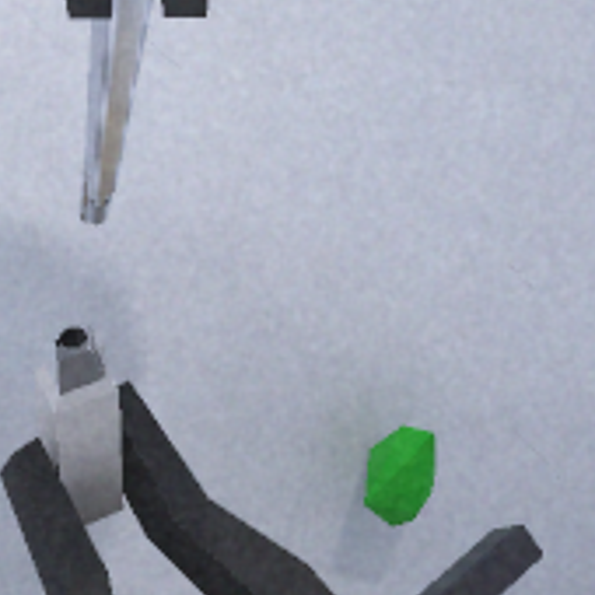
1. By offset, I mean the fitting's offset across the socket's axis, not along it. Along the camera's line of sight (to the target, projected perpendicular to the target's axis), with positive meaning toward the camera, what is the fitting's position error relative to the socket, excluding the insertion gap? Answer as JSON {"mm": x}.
{"mm": 5}

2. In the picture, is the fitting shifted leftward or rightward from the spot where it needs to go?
It's shifted rightward.

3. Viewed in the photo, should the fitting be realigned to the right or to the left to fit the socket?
Left

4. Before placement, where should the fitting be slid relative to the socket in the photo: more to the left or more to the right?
It should be slid more to the left.

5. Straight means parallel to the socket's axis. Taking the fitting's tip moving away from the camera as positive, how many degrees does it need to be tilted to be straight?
-7°

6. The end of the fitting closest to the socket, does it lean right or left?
It leans left.
